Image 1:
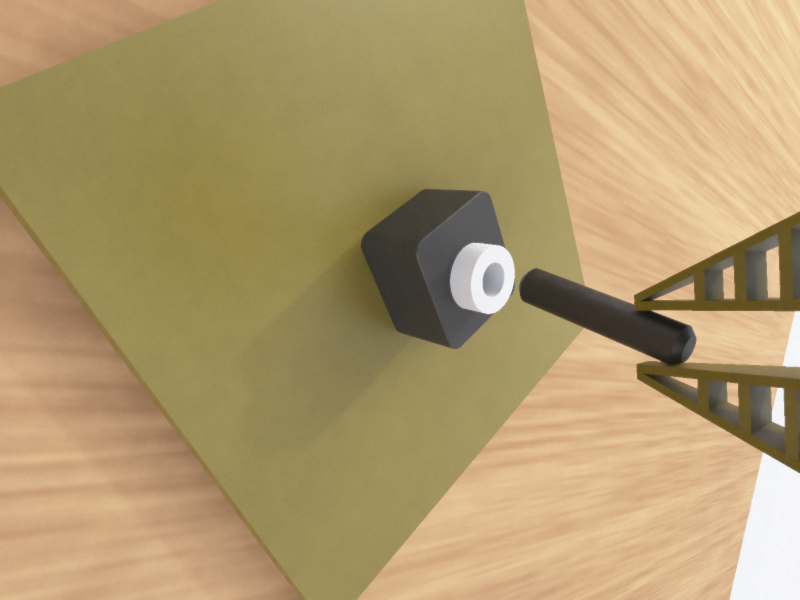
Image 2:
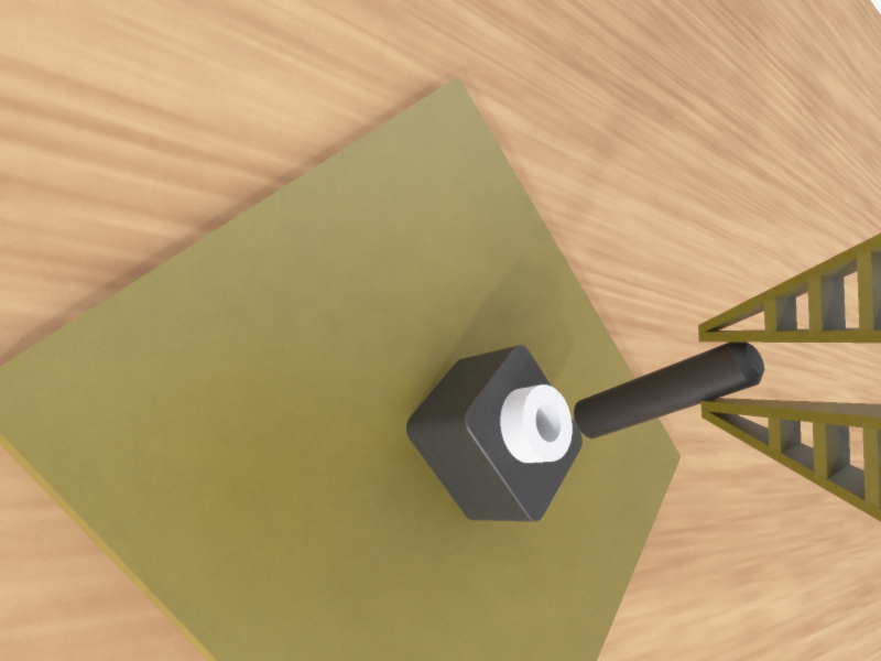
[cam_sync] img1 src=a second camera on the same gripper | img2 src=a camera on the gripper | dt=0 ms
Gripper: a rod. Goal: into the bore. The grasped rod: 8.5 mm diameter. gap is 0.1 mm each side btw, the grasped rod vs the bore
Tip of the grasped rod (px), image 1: [526, 283]
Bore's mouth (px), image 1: [493, 279]
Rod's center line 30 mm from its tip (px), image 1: [646, 331]
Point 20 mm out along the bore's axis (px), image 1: [565, 292]
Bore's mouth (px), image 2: [548, 422]
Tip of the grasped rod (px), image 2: [582, 421]
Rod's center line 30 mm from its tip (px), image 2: [710, 375]
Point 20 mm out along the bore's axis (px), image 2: [626, 413]
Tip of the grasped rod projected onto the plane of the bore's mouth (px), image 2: [547, 424]
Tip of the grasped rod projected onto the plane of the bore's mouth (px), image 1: [494, 277]

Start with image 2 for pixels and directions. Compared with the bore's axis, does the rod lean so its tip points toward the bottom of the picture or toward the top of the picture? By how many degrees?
Down, 11 deg

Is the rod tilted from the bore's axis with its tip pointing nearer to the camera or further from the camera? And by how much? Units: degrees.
Further, 1 deg

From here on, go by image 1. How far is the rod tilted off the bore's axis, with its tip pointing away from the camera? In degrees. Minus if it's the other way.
-1
